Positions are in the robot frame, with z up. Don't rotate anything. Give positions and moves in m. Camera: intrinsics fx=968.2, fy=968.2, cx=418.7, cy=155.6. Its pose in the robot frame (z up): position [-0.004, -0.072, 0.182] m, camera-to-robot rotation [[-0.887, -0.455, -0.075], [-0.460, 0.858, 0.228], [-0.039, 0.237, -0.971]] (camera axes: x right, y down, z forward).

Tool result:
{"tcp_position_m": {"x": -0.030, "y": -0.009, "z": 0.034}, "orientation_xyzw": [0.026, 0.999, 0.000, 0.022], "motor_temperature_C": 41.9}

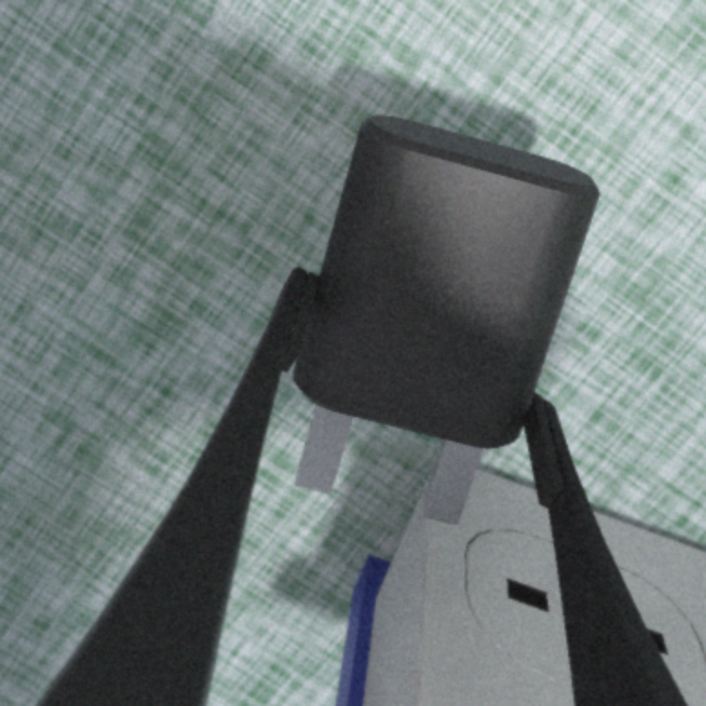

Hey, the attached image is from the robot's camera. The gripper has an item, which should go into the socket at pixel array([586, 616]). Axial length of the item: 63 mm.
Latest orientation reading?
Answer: [0.026, 0.999, 0.000, 0.022]
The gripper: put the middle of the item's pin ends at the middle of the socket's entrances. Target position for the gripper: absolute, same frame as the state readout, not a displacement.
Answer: {"x": -0.072, "y": -0.006, "z": 0.034}
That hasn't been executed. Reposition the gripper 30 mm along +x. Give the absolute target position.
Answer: {"x": 0.000, "y": -0.009, "z": 0.034}
